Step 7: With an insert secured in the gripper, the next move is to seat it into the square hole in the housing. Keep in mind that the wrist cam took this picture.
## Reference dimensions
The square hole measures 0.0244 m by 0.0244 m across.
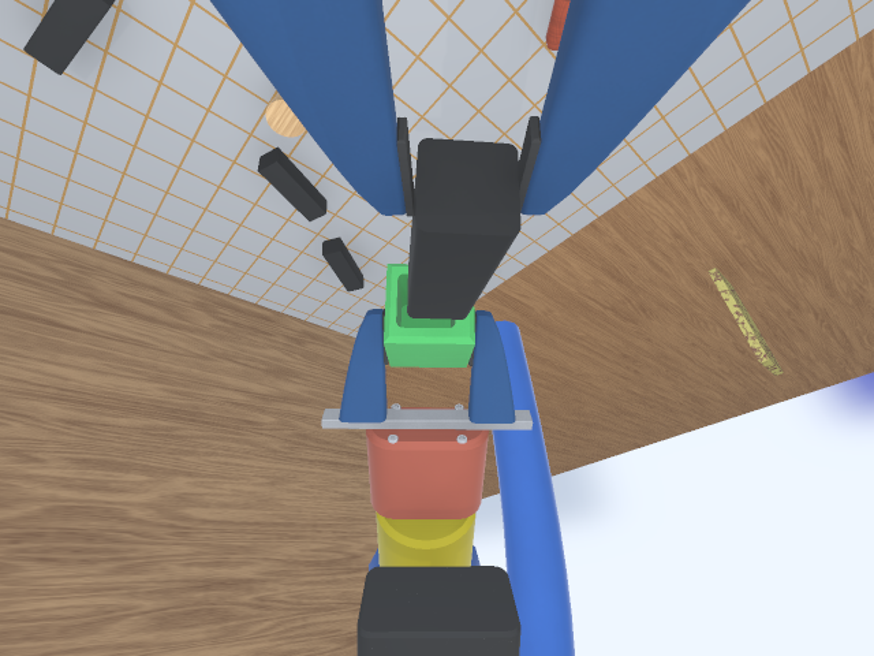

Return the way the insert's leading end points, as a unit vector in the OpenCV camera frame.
[-0.09, 0.23, 0.97]
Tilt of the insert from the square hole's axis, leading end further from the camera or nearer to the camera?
Further
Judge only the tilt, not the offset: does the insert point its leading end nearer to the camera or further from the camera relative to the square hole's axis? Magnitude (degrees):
6 deg further
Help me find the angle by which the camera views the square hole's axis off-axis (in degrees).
23
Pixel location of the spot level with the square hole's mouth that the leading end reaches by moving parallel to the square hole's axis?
[436, 302]
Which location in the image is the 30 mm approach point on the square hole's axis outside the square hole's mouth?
[426, 267]
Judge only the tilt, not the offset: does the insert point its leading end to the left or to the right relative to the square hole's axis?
Left
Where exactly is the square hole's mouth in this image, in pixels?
[426, 300]
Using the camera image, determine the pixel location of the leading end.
[437, 289]
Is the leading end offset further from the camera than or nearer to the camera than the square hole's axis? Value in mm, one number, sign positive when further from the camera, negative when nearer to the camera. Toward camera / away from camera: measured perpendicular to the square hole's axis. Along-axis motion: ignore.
-1
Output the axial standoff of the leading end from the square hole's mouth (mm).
12
